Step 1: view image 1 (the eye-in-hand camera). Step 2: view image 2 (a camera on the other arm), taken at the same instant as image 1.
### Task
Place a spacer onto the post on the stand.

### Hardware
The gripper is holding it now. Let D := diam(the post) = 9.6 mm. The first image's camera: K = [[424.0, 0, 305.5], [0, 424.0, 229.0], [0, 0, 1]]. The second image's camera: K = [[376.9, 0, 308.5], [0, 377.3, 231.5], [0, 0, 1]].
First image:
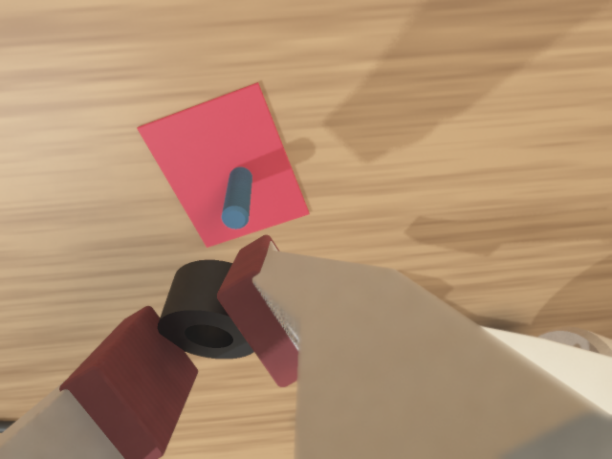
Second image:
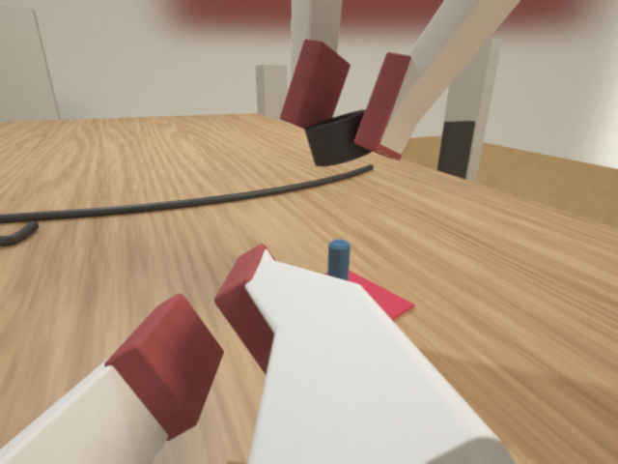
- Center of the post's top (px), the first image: x=235, y=219
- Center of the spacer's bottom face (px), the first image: x=221, y=287
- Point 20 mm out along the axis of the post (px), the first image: x=230, y=253
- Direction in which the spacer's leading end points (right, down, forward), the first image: [0.08, -0.75, 0.66]
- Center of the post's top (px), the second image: x=339, y=242
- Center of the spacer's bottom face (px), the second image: x=345, y=156
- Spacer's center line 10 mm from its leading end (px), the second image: x=338, y=131
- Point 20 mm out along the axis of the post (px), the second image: x=341, y=198
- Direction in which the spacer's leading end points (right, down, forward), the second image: [0.29, 0.89, 0.34]
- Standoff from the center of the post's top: 3.74 cm
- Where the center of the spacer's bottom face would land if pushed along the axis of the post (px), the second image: x=341, y=241
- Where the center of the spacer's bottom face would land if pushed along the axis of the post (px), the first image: x=232, y=216

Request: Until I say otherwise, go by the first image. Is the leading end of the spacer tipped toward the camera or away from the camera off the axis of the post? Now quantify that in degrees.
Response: 17.0° toward

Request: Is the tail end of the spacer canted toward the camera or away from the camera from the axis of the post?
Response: Away

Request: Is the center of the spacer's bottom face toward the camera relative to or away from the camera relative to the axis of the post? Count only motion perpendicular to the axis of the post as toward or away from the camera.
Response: Toward

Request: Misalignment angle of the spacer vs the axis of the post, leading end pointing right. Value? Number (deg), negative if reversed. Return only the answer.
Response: 4.8

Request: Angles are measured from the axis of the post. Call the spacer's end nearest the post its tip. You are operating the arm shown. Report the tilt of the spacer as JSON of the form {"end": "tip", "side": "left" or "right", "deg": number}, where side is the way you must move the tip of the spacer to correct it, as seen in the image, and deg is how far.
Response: {"end": "tip", "side": "left", "deg": 4.8}

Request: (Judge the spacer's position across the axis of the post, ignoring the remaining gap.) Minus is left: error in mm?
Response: -1.1 mm

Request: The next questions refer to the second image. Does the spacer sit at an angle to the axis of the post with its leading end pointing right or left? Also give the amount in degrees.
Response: 17.6° right

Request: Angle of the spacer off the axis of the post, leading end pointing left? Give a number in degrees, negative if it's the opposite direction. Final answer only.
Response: -17.6
